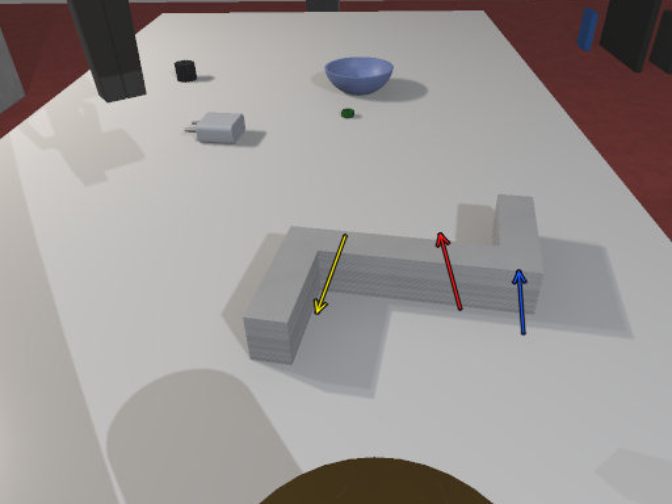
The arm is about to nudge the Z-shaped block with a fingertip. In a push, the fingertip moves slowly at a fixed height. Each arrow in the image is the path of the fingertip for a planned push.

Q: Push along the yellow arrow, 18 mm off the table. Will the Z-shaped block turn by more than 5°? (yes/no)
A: yes
